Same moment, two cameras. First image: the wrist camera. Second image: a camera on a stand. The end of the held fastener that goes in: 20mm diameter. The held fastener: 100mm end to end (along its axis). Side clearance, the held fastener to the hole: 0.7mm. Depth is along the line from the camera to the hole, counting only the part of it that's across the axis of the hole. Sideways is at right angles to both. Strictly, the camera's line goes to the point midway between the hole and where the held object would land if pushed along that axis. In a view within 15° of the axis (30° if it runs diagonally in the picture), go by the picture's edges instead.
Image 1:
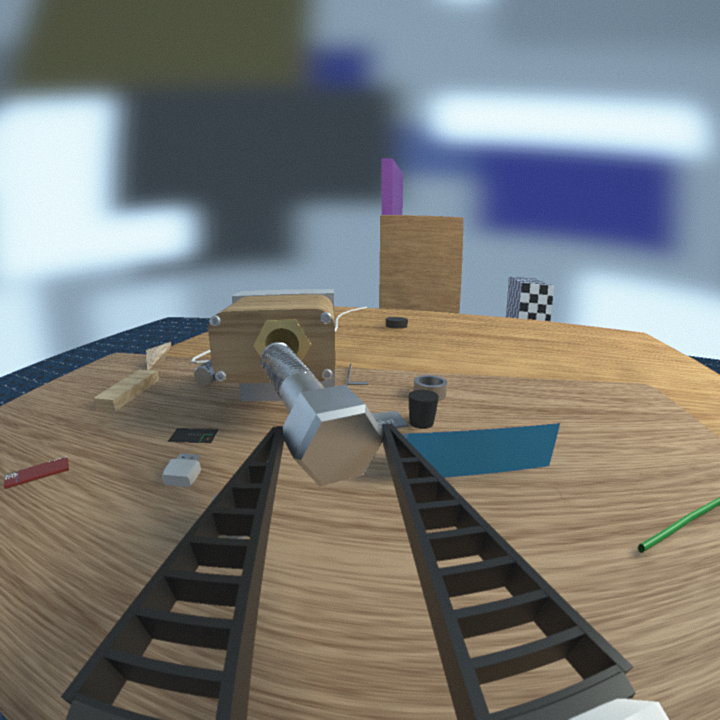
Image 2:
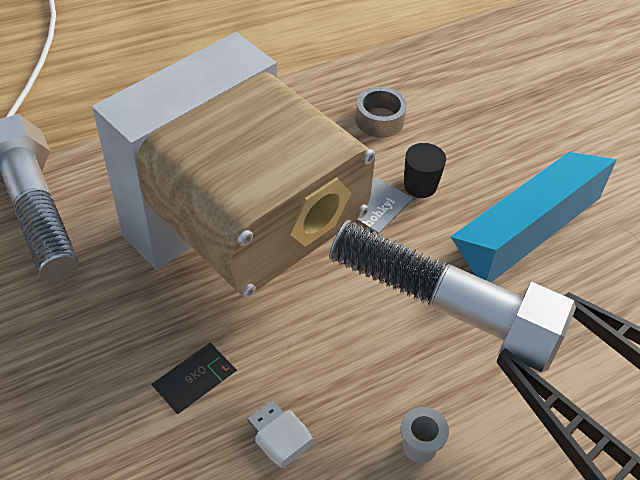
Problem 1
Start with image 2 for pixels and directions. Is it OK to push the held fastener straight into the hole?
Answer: Not yet. Tilt the held fastener's back end 16° down in the image and 14° closer to the camera, pivoting on its leading end. Shift the held fastener 3.8 mm up in the image and 2.5 mm closer to the camera. Then slide it straight in.
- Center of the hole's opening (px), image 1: (281, 345)
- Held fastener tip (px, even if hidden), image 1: (276, 358)
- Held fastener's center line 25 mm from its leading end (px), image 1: (287, 373)
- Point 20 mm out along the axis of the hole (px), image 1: (277, 354)
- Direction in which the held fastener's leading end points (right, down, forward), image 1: [-0.43, -0.33, 0.84]
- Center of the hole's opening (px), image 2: (321, 213)
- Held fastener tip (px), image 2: (338, 239)
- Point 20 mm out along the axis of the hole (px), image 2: (353, 240)
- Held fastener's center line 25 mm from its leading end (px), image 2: (391, 263)
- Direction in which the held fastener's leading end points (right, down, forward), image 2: [-0.89, -0.40, 0.22]
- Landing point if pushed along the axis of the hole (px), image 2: (317, 222)
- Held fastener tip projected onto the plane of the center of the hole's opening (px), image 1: (279, 351)
